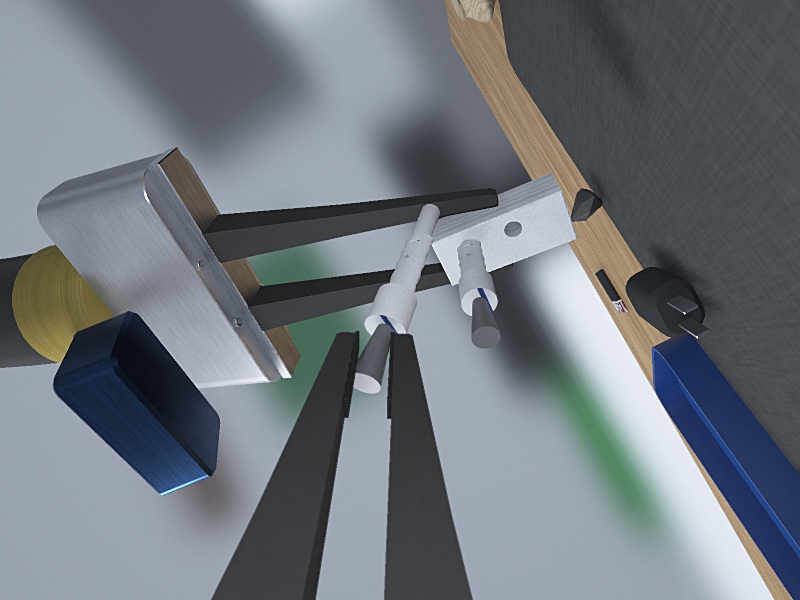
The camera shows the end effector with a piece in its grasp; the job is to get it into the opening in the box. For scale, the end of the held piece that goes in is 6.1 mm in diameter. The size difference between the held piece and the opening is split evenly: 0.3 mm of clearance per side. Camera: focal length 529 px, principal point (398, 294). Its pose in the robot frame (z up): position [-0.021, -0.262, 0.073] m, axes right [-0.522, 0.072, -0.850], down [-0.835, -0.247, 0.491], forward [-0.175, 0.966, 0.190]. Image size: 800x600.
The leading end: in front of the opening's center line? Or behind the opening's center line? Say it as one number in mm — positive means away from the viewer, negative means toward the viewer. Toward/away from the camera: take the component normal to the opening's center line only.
-23
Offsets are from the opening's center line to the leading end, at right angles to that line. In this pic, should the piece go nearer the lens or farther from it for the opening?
Farther
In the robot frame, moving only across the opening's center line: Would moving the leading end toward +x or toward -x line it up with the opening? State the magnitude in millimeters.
-x, 29 mm
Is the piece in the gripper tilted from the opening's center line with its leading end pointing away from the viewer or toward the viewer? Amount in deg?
Toward, 9 deg
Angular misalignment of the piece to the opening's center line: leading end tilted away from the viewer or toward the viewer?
Toward
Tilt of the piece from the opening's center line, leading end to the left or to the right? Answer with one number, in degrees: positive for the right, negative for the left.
19
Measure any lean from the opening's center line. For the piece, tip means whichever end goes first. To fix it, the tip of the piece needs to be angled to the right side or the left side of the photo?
It needs to be angled to the left side.
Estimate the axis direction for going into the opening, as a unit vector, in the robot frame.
[0.33, 0.93, -0.14]
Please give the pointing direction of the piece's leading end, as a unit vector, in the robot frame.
[0.35, 0.81, -0.47]
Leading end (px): (431, 211)
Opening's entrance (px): (513, 229)
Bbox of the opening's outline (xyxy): [504, 221, 522, 237]
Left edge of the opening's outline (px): (504, 231)
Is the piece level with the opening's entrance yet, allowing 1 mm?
No
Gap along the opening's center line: 17 mm
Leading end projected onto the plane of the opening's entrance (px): (429, 190)
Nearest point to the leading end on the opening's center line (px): (520, 252)
